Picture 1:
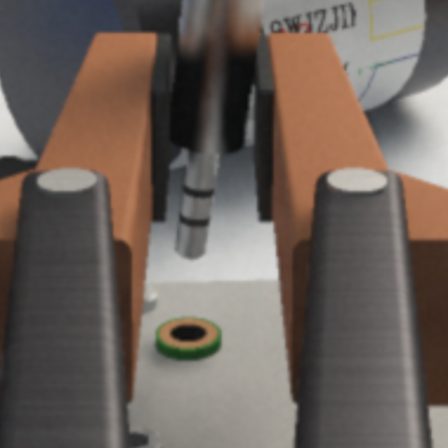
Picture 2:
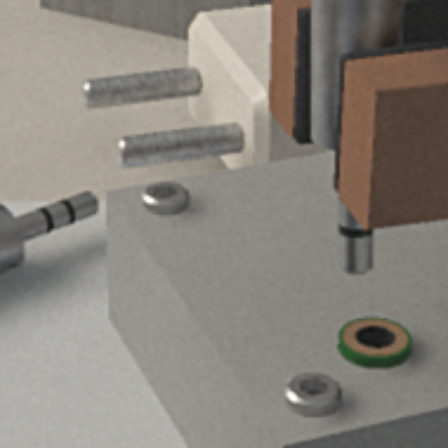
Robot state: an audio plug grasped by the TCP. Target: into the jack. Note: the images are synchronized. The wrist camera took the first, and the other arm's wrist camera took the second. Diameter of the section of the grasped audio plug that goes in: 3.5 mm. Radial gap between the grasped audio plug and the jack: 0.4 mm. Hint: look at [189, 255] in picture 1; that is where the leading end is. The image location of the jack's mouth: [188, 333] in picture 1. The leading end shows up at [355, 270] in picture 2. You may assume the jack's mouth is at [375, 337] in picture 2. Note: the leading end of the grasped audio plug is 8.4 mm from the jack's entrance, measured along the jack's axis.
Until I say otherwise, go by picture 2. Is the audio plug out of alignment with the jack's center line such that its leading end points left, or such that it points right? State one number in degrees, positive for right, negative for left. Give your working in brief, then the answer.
Leading end at [355, 270]
20 mm back along its center line: [357, 77]
If it were straight, that would be at [367, 86]
The difference has a component of 10.9 px left
At about 10.67 px/mm, that's 10.9 / 10.67 = 1.0 mm
Its upper end leans asin(1.0 / 20) = 3° that way, so its leading end points right
=> 3
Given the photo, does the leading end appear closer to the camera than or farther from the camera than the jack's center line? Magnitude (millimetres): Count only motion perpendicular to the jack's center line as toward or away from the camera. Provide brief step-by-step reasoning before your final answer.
Picture 2: leading end at [355, 270], jack at [375, 337]
Picture 1: leading end at [189, 255], jack at [188, 333]
Let g be the gap along the axis, d the offset away from picture 2's camera, and s the offset to the right in picture 2
s ≈ -2.4 mm
In picture 2 it looks 6.5 mm out along the axis: 0.83 g + 0.55 d = 6.5
In picture 1 it looks 0.2 mm across the axis (right is positive): 0.9 d - 0.44 s = 0.2
Solving: g = 8.5 mm, d = -1.0 mm
=> Closer, 1.0 mm
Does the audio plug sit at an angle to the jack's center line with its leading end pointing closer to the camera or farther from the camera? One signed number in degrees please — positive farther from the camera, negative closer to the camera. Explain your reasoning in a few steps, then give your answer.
Leading end at [355, 270]
20 mm back along its center line: [357, 77]
If it were straight, that would be at [367, 86]
The difference has a component of 10.4 px farther from the camera
At about 4.49 px/mm, that's 10.4 / 4.49 = 2.3 mm
Its upper end leans asin(2.3 / 20) = 7° that way, so its leading end points closer to the camera
=> -7
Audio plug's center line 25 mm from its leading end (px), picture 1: [218, 44]
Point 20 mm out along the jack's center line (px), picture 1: [187, 167]
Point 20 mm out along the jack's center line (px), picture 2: [387, 163]
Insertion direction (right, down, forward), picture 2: [-0.02, 0.88, 0.47]
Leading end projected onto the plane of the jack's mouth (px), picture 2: [351, 340]
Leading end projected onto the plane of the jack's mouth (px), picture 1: [190, 322]
